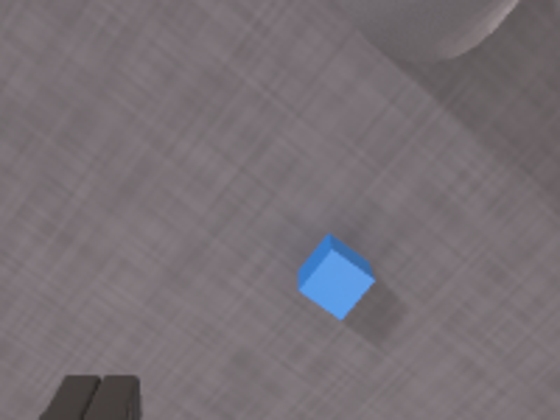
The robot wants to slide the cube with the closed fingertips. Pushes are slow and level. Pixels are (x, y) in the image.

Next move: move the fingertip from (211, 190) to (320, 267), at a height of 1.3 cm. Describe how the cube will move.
It slides along with almost no turn.
